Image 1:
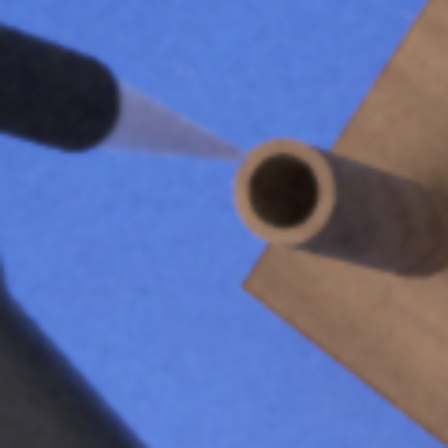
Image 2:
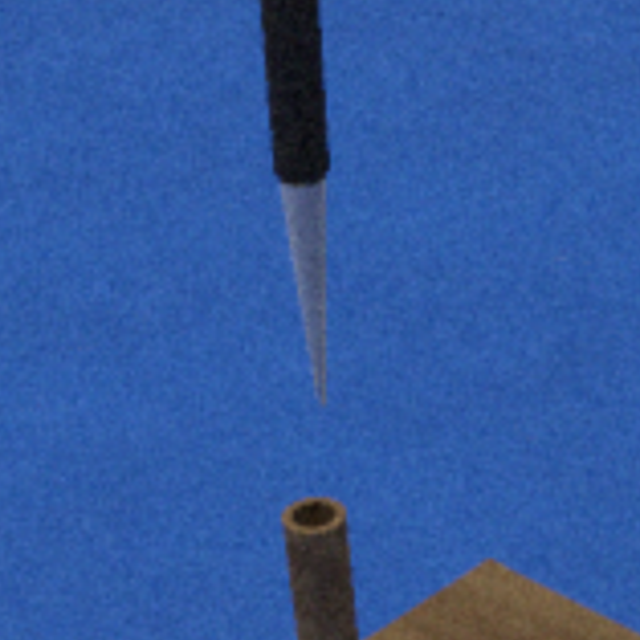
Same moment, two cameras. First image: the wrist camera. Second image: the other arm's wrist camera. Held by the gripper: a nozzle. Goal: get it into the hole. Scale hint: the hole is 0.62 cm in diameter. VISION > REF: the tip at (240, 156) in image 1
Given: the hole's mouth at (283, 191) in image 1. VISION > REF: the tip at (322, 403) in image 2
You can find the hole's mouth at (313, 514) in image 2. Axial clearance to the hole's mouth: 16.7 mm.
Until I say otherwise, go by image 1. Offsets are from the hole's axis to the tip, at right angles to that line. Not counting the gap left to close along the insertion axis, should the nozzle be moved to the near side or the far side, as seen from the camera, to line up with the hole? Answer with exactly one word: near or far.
far

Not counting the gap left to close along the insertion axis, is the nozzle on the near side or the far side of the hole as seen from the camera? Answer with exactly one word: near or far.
near

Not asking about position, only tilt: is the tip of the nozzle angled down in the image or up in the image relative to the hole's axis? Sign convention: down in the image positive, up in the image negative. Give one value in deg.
0
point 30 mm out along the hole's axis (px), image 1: (145, 149)
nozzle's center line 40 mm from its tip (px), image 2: (297, 105)
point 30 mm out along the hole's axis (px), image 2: (293, 312)
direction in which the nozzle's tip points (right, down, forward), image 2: [0.01, 0.83, 0.55]
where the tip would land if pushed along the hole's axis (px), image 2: (333, 511)
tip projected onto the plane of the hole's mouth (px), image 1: (311, 179)
